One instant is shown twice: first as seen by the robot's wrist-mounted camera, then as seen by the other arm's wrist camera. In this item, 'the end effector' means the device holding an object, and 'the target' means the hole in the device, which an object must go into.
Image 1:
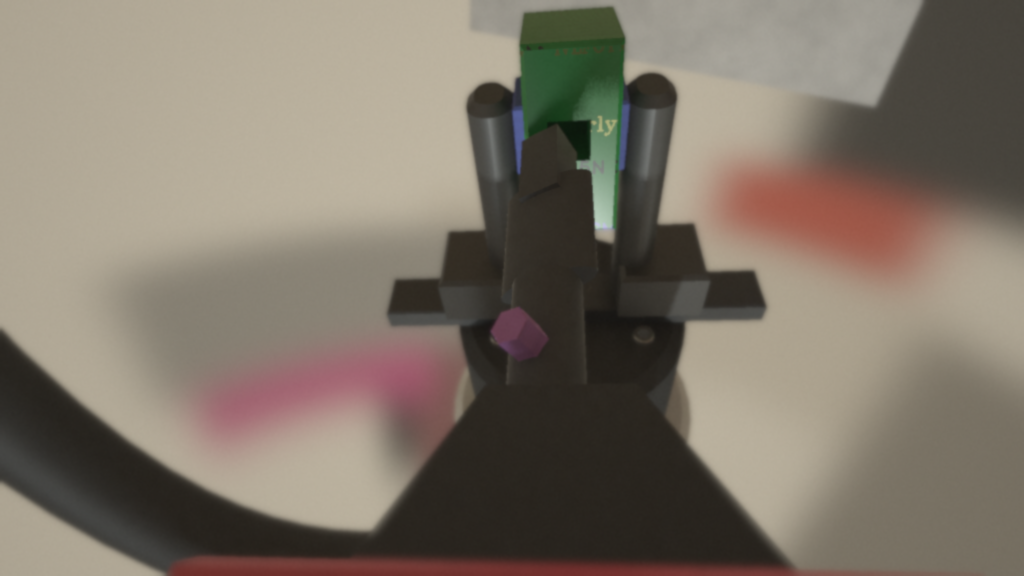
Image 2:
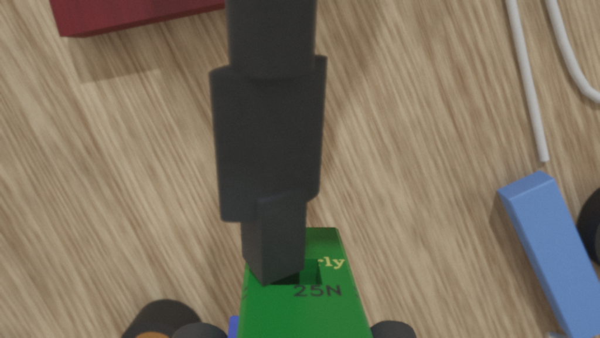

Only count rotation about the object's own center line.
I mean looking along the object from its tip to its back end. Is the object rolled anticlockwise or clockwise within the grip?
Clockwise
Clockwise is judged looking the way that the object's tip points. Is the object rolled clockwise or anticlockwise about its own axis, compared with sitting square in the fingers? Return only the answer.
Anticlockwise
